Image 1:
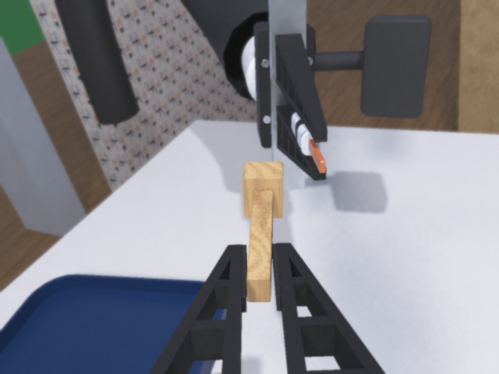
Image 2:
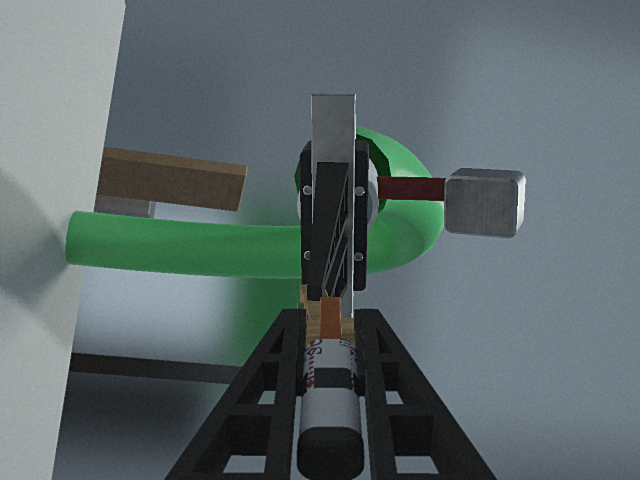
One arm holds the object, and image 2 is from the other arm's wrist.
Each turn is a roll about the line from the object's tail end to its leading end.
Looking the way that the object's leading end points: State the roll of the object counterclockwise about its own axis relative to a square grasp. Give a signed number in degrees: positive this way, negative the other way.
-0.1
